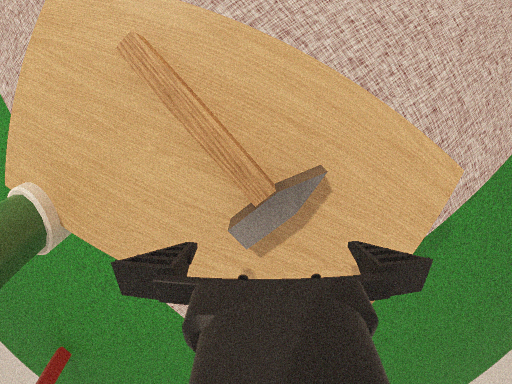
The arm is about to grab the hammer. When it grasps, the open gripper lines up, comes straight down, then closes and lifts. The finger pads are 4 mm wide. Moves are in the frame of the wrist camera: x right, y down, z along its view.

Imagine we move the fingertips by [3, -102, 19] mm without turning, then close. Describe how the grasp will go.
A finger hits the hammer on the way in.

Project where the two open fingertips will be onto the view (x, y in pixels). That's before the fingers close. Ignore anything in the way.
[209, 102] and [340, 104]

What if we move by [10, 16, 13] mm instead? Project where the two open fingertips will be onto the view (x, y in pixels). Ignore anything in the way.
[216, 263] and [352, 260]

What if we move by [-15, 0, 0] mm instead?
[176, 243] and [326, 244]

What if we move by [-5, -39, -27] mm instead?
[177, 183] and [357, 184]

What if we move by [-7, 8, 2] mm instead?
[188, 255] and [335, 255]

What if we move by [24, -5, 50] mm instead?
[239, 227] and [353, 226]

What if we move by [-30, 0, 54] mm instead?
[178, 231] and [292, 232]

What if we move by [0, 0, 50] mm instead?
[210, 232] and [327, 232]
